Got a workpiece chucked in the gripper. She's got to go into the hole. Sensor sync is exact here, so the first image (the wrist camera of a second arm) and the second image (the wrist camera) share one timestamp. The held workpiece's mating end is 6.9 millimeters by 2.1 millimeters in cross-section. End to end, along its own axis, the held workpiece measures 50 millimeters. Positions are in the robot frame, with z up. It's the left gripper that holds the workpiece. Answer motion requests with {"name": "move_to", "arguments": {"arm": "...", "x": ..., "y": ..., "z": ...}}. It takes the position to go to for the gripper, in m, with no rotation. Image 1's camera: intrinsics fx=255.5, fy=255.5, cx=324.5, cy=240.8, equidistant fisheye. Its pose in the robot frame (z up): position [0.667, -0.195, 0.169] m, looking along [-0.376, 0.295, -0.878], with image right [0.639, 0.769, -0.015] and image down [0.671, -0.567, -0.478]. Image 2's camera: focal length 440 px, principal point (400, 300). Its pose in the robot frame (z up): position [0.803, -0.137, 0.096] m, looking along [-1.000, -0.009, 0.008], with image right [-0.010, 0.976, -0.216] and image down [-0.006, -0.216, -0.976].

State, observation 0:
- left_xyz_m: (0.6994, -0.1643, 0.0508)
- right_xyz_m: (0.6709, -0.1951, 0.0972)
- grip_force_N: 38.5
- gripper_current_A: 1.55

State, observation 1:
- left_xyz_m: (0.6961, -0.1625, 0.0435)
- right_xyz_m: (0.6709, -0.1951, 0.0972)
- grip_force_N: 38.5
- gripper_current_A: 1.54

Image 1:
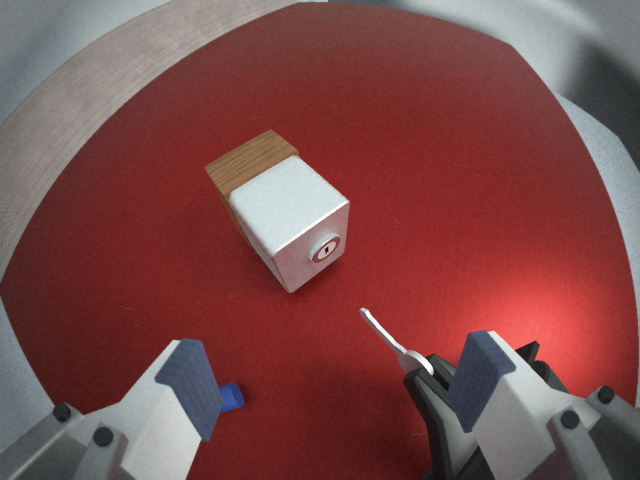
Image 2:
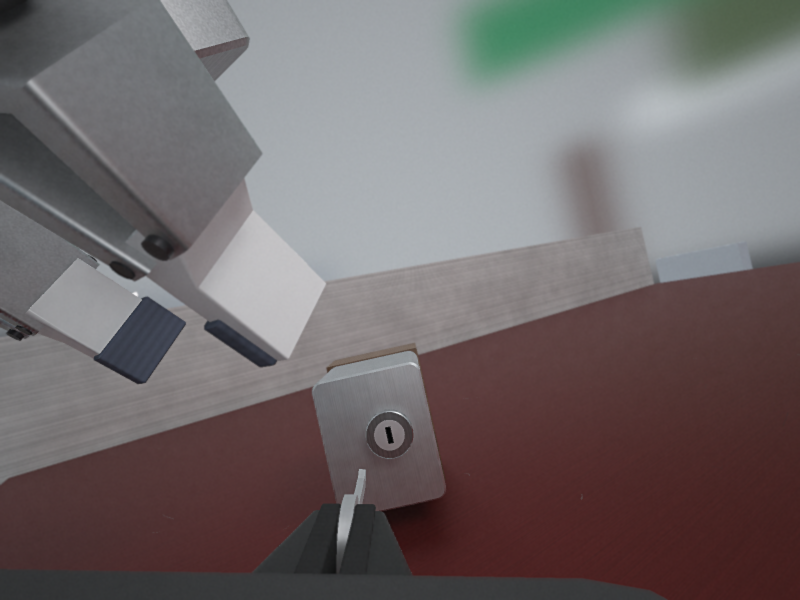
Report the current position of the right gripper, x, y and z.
(0.6709, -0.1951, 0.0972)
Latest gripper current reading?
1.54 A
